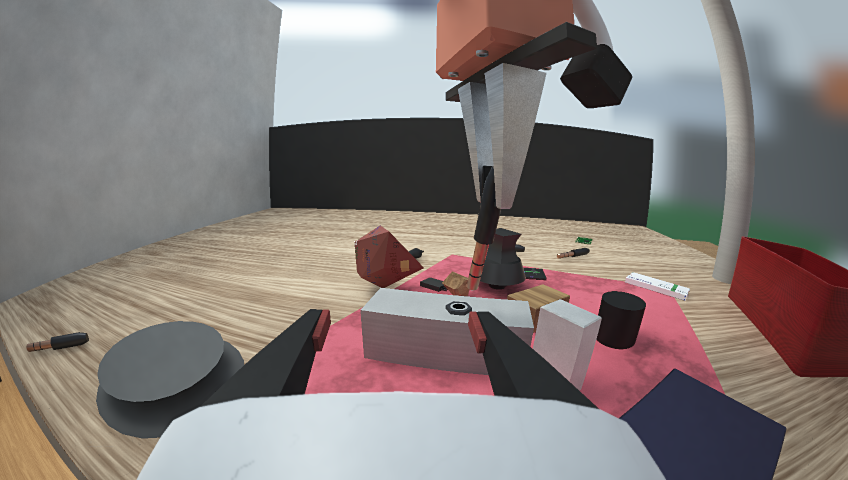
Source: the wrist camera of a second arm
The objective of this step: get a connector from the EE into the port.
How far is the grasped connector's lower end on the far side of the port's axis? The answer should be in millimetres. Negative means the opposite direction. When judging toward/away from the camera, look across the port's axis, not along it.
-1.1
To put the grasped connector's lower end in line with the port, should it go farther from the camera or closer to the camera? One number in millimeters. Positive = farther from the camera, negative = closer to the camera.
1.1
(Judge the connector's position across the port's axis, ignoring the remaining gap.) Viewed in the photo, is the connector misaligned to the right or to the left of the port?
Right
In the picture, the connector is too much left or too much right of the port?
Too much right
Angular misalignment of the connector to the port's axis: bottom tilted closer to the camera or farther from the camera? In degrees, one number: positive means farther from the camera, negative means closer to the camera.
16
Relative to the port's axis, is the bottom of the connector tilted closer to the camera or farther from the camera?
Farther
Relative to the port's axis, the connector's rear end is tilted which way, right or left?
Right
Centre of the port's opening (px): (458, 306)
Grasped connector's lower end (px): (471, 287)
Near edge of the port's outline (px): (458, 309)
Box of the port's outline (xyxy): [452, 303, 465, 309]
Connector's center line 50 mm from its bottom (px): (492, 201)
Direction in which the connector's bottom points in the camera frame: [-0.11, 0.85, 0.51]
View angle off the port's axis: 64°
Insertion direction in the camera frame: [-0.02, 0.97, 0.24]
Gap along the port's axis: 12.0 mm
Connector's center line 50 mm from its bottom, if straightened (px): (477, 192)
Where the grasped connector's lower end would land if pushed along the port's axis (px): (470, 308)
